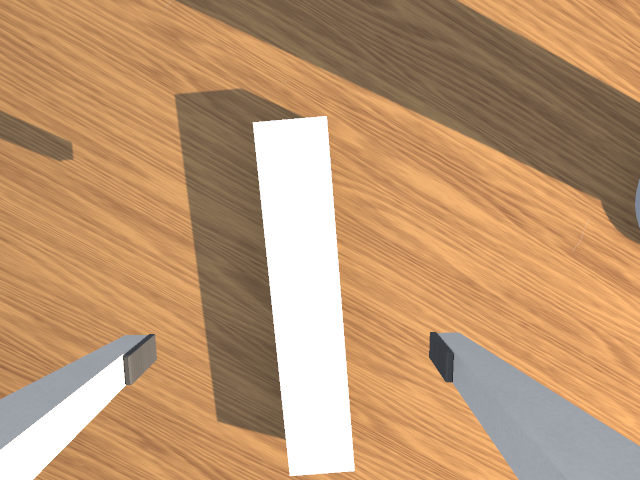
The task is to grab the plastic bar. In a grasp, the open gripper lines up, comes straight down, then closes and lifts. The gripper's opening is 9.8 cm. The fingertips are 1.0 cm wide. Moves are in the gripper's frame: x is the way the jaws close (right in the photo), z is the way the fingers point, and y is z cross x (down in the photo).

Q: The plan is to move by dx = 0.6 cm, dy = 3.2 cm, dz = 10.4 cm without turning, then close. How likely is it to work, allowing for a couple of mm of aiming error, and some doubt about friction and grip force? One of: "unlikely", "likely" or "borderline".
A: likely

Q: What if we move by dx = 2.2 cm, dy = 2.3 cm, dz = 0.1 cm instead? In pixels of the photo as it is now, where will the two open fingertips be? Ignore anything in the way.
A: (222, 403) and (485, 401)

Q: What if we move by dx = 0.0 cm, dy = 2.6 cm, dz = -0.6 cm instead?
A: (153, 425) and (431, 423)

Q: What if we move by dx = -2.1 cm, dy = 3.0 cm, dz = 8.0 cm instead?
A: (186, 336) and (351, 335)
